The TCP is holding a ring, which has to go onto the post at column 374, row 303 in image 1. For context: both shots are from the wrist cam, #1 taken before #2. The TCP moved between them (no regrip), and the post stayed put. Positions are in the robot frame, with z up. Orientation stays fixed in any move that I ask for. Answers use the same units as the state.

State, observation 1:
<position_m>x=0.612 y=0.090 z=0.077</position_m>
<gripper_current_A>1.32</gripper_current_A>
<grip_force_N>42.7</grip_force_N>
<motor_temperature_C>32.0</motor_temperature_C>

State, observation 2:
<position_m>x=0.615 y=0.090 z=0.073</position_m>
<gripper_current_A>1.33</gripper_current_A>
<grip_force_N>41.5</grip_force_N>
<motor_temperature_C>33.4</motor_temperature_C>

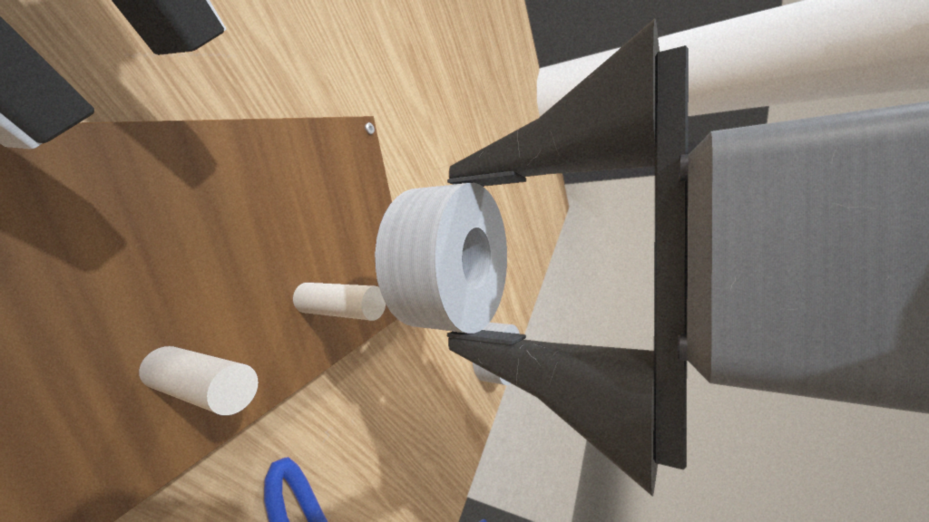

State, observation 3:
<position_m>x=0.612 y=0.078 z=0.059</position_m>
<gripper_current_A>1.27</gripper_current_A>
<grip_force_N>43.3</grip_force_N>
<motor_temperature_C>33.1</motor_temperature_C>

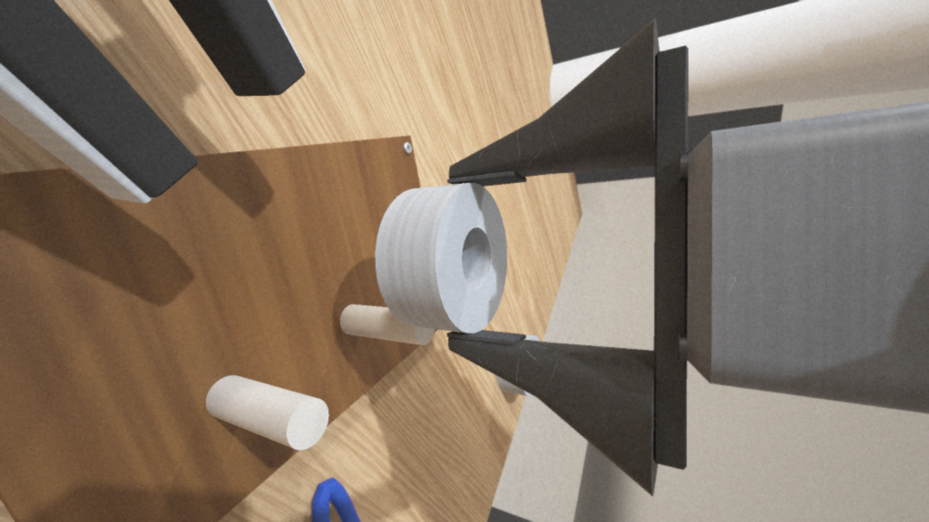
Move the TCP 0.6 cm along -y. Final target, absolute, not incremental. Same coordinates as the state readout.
x=0.612 y=0.072 z=0.059
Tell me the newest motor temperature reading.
33.1 C
